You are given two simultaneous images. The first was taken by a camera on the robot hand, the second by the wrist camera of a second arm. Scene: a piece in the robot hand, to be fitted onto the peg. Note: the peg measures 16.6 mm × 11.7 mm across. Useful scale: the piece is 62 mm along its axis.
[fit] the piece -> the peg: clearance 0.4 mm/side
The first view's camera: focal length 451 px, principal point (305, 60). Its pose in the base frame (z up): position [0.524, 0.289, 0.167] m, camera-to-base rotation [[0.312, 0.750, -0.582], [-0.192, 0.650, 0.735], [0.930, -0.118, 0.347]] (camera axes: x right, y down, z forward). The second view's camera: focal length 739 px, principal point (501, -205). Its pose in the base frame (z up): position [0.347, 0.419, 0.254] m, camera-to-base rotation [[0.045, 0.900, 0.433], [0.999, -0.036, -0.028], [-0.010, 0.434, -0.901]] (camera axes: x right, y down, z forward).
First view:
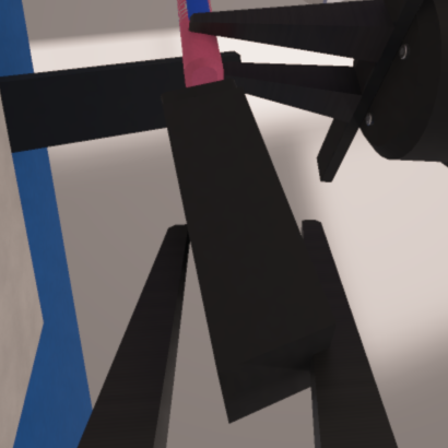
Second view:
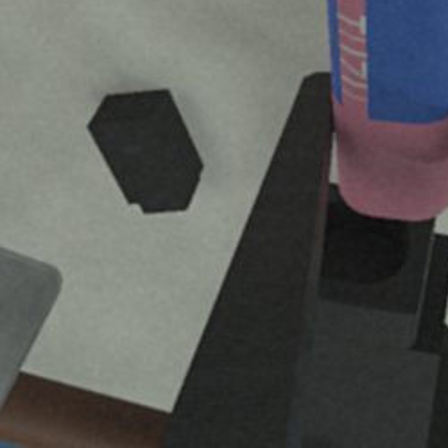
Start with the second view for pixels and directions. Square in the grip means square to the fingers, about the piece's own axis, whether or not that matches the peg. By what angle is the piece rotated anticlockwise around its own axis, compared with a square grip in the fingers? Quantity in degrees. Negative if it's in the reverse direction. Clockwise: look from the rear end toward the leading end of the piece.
0
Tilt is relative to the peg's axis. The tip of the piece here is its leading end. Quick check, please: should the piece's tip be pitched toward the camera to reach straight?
Yes
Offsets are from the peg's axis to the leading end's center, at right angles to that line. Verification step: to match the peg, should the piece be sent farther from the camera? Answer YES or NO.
NO
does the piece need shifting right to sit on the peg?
yes
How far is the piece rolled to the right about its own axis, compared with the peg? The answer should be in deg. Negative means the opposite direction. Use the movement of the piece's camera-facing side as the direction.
-2
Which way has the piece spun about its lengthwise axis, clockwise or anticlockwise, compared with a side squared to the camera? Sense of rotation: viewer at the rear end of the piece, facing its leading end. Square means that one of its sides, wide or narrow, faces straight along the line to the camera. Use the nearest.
anticlockwise
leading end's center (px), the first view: (202, 115)
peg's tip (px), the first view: (205, 81)
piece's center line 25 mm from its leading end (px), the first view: (224, 194)
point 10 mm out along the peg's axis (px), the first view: (208, 105)
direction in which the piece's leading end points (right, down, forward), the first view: [-0.36, -0.63, 0.69]
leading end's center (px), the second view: (354, 240)
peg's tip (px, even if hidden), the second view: (400, 183)
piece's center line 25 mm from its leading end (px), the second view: (347, 338)
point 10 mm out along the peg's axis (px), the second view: (399, 225)
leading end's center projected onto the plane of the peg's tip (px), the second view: (350, 161)
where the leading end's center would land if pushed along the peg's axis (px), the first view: (195, 64)
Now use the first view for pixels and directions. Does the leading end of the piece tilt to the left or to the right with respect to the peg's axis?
left
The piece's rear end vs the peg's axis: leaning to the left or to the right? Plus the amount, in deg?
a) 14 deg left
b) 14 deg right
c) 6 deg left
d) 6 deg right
d
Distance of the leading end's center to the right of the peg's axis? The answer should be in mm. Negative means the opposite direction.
-2.1
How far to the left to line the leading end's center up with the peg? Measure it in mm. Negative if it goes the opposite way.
-2.1
